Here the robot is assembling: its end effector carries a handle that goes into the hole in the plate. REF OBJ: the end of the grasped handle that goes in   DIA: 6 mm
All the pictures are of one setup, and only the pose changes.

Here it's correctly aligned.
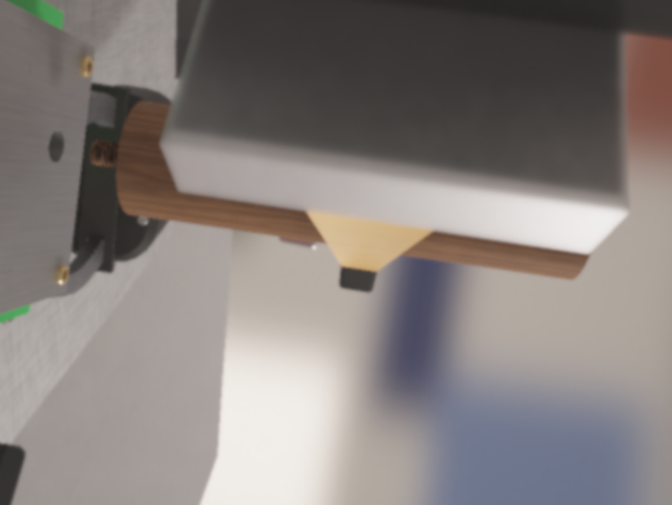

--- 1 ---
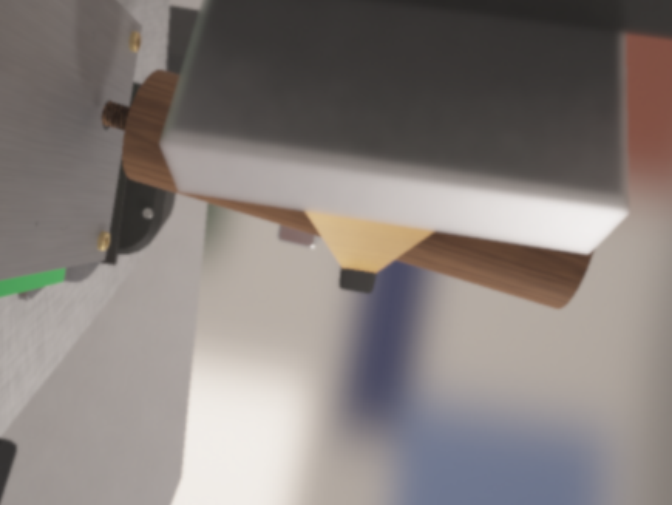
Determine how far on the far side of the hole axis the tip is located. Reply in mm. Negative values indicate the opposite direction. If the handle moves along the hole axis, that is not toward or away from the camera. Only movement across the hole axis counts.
-7
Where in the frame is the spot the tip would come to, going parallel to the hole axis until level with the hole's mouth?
(97, 111)

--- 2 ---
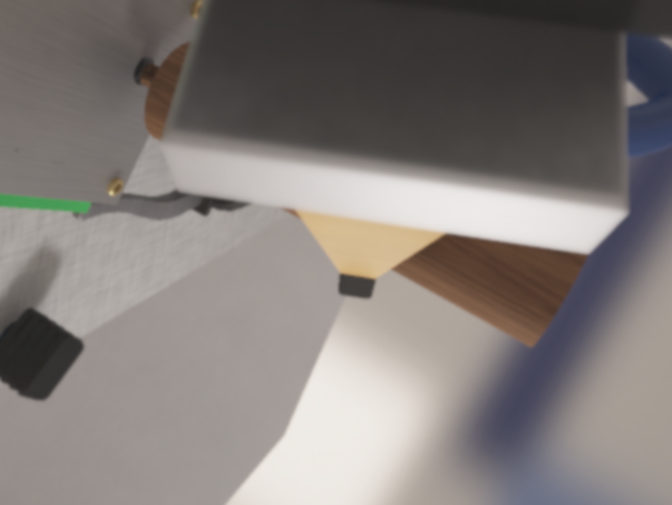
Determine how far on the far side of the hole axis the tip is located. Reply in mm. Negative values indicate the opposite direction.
0
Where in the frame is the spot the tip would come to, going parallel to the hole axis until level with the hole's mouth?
(144, 72)

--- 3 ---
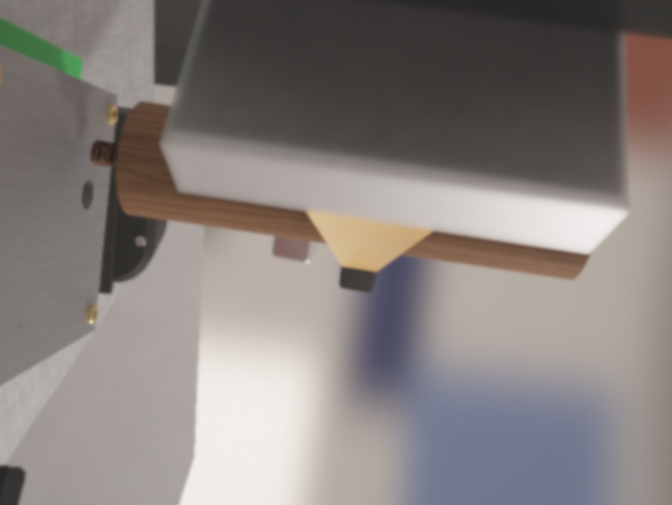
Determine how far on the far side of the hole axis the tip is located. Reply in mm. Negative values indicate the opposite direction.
-6
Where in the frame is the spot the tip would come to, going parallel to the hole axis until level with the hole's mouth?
(82, 150)

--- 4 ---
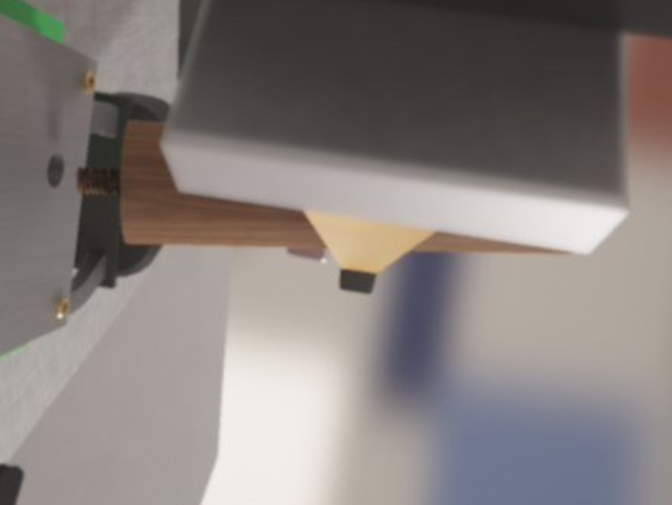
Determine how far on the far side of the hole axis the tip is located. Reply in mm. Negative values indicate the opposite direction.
-1
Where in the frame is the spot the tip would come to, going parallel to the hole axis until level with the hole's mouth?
(53, 176)

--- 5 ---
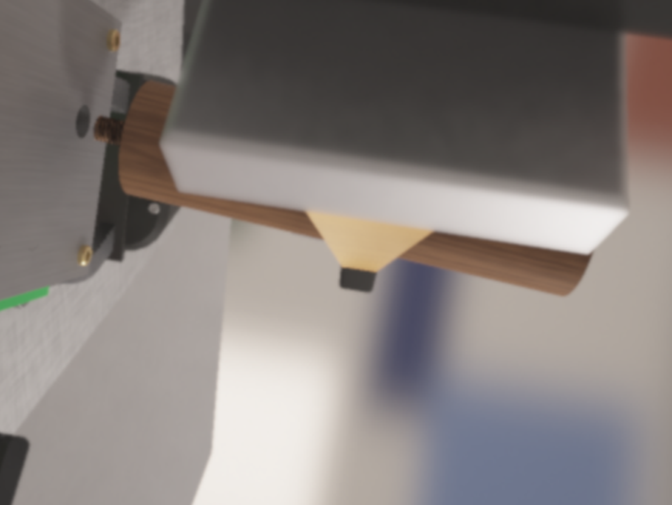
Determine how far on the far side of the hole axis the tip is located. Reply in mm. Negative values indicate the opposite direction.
2
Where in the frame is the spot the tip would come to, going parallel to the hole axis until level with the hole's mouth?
(87, 125)

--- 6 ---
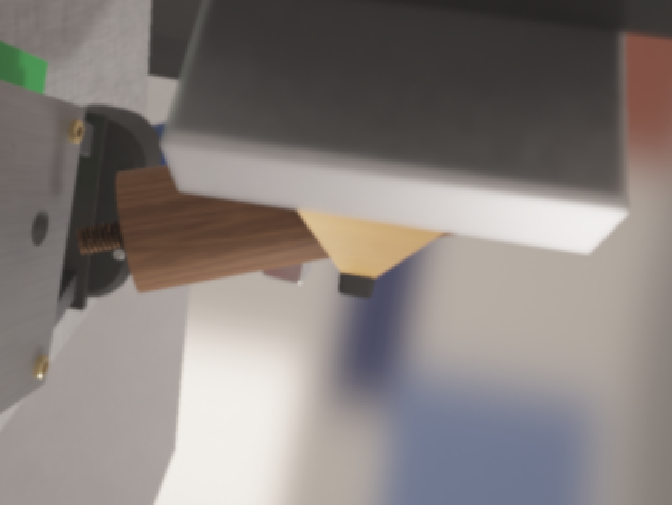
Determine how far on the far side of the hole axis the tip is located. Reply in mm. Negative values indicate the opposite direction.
8
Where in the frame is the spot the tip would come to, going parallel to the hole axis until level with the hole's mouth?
(53, 236)

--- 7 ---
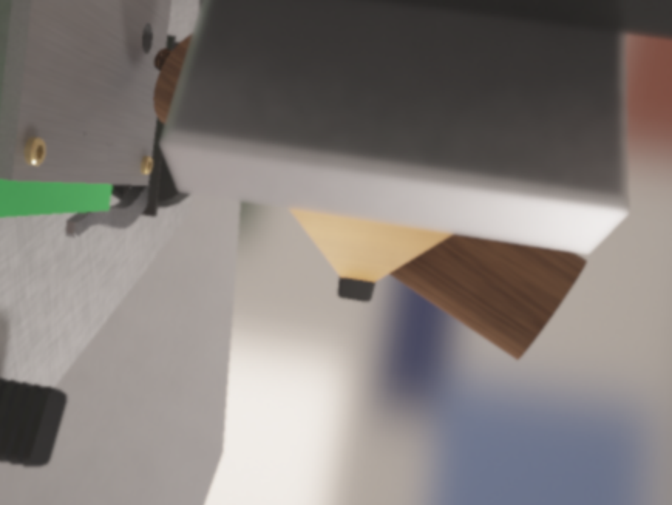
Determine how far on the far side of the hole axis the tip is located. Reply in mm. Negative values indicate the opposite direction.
0
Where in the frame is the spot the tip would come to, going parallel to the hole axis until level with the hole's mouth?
(146, 56)
